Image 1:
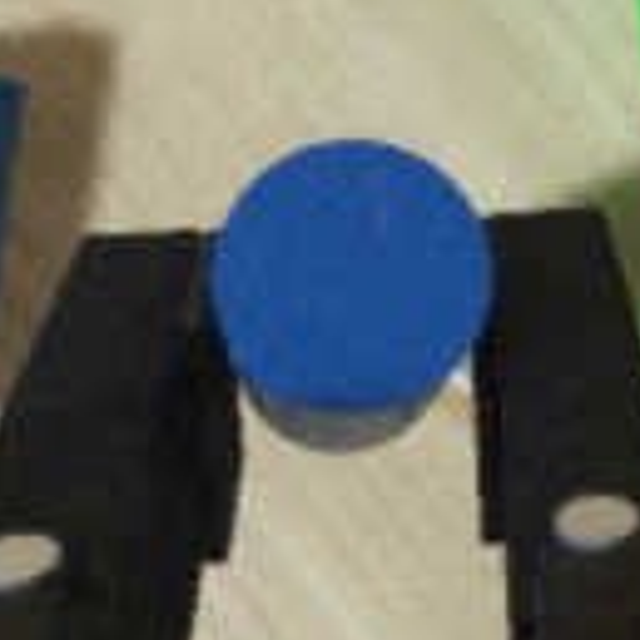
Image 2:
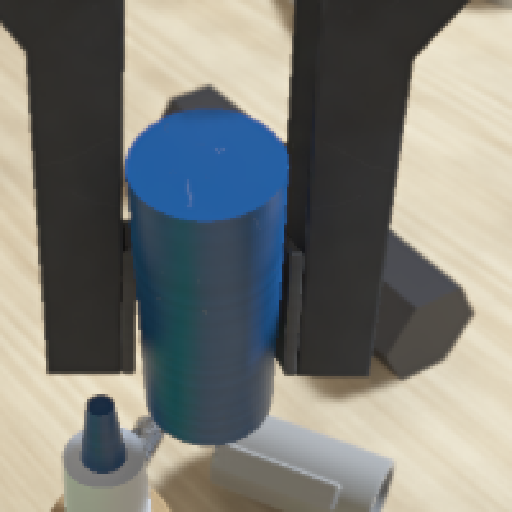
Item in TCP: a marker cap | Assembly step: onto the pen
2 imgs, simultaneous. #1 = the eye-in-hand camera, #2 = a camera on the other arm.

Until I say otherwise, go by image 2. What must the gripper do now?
Tilt the marker cap's tail end 7° away from the viewer, pivoting on its leading end. Move the marker cap 15.0 mm to the left. Then slide it straight on.
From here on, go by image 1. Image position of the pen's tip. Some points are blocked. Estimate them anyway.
[522, 333]
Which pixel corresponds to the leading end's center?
[342, 346]
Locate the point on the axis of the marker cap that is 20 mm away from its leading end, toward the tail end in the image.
[346, 317]
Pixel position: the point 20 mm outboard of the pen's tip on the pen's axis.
[542, 338]
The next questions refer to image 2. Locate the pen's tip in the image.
[100, 404]
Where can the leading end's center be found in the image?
[208, 394]
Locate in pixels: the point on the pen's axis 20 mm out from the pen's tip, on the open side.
[91, 296]
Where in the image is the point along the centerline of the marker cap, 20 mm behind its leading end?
[207, 299]
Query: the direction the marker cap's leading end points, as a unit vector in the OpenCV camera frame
[0.05, 0.59, 0.81]
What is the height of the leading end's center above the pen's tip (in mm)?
1.3
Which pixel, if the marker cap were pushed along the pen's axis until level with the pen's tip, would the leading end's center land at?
[208, 401]
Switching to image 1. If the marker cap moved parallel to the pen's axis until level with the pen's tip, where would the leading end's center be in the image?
[342, 346]
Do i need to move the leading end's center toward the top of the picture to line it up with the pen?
Yes
